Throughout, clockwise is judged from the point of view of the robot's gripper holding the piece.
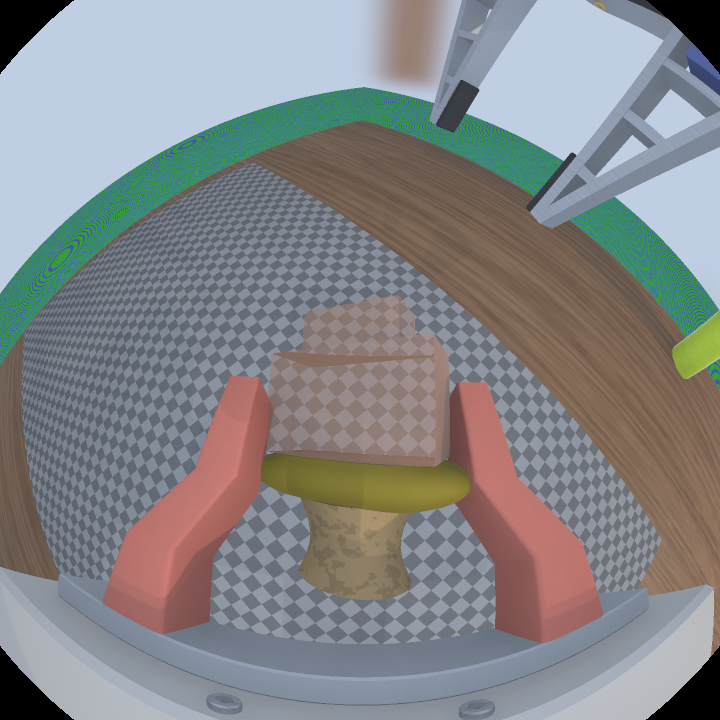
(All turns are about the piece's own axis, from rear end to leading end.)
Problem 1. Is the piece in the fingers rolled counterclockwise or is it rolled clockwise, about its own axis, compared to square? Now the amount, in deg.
27° counterclockwise
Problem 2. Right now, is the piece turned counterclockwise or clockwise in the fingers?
counterclockwise
